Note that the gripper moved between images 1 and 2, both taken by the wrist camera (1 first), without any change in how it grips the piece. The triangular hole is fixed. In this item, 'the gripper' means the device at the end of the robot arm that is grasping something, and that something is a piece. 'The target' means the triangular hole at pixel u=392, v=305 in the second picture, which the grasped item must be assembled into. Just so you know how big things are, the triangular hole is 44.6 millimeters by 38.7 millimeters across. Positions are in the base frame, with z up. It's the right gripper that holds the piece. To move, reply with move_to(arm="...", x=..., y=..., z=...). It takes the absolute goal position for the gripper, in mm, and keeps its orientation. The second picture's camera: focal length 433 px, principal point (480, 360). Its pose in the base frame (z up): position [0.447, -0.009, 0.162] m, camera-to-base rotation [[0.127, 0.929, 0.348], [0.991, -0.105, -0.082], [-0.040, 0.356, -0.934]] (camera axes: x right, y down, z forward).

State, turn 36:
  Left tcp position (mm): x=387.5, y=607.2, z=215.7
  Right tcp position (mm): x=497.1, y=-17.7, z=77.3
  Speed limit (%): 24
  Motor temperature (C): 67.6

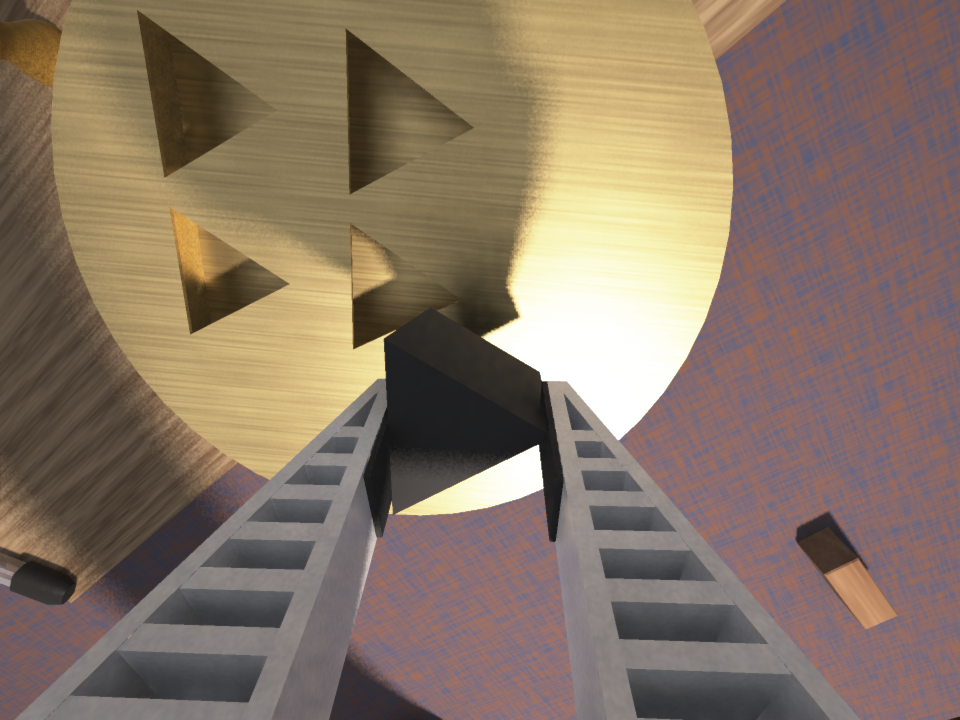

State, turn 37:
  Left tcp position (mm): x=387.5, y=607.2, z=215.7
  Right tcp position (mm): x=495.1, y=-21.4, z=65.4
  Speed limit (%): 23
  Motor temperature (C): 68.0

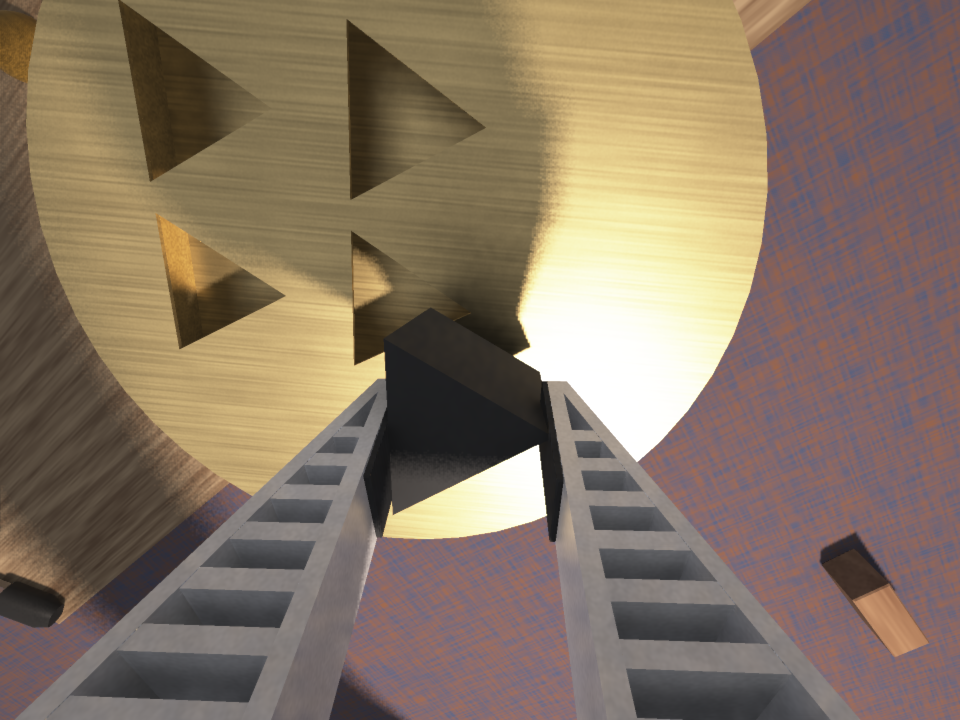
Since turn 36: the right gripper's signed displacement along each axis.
x=-2.0, y=-3.7, z=-11.9
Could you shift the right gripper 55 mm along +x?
move_to(arm="right", x=550.1, y=-21.4, z=65.4)
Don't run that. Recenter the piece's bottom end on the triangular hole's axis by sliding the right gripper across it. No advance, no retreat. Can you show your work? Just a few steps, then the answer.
Now at x=495.1, y=-21.4, z=65.4
Move by x=-21.8, y=-22.2, z=0.0
x: 495.1 - 21.8 = 473.3
y: -21.4 - 22.2 = -43.6
z: 65.4 + 0.0 = 65.4
Answer: move_to(arm="right", x=473.3, y=-43.6, z=65.4)
